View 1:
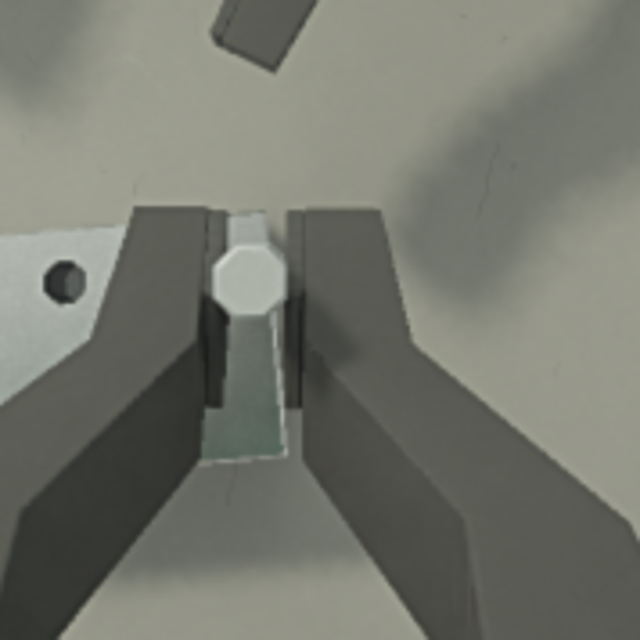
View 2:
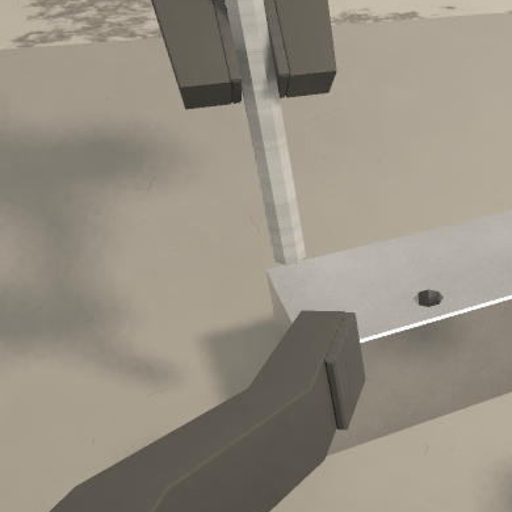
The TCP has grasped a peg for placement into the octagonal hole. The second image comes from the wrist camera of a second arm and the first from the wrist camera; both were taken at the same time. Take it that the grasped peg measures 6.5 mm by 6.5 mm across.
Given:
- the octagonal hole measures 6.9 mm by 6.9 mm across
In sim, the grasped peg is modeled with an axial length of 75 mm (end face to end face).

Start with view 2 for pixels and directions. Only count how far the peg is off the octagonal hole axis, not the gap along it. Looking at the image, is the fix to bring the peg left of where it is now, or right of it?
The fix is to bring it right.
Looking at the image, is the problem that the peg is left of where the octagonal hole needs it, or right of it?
It's left of it.
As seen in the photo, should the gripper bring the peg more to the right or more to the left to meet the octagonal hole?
It should bring it more to the right.
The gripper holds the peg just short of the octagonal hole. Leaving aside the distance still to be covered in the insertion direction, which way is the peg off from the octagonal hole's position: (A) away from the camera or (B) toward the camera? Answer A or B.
B
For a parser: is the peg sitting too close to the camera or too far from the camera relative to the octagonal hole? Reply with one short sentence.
It is too close to the camera.
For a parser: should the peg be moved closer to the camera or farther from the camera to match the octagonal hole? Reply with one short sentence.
It should be moved farther from the camera.
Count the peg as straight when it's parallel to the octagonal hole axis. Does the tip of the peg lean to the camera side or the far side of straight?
It leans to the camera side, by 3°.
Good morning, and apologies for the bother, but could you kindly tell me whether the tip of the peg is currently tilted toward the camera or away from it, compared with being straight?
Toward
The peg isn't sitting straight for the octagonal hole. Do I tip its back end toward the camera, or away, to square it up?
Toward
